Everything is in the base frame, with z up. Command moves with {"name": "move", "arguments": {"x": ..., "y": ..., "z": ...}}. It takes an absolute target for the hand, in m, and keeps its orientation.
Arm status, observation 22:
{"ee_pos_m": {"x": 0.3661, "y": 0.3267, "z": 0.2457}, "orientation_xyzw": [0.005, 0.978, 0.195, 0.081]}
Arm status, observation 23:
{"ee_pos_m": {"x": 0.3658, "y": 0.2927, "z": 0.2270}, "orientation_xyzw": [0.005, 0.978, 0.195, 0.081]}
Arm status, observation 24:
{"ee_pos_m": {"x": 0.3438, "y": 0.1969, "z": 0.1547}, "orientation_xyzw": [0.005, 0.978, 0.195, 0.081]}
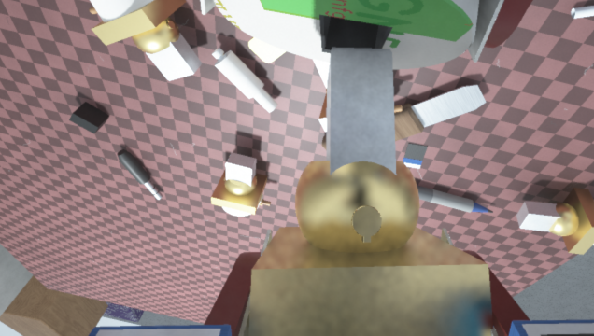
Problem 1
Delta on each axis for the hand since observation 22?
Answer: {"x": -0.0223, "y": -0.1298, "z": -0.0910}
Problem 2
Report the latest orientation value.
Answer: [0.005, 0.978, 0.195, 0.081]
